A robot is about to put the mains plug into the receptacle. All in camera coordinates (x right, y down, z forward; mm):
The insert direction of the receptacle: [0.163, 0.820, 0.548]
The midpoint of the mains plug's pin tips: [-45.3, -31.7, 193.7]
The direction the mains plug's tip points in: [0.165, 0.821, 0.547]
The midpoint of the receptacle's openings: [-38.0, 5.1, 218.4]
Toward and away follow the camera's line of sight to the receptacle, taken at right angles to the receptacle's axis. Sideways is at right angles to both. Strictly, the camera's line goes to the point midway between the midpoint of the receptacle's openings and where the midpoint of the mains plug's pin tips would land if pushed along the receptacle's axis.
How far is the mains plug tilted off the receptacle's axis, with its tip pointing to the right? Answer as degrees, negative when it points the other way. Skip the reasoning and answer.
0

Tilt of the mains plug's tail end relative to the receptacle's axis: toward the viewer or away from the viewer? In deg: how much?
0°

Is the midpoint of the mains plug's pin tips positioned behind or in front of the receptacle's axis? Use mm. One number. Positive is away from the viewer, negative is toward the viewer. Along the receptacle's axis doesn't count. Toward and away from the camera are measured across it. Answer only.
0.0

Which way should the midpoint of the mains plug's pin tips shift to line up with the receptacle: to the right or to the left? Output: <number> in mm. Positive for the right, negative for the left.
-0.1
